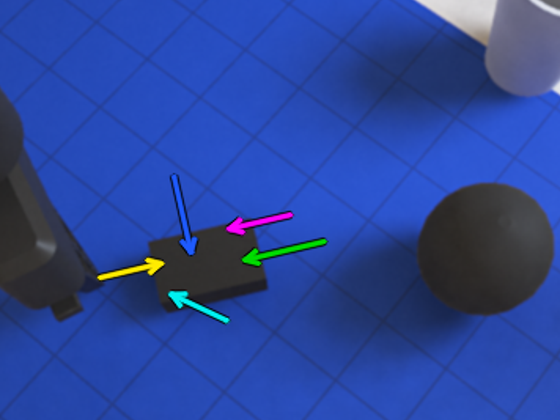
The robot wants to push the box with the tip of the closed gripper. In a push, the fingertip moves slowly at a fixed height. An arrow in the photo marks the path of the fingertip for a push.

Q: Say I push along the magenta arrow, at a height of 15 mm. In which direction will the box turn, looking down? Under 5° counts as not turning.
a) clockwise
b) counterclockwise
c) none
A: b
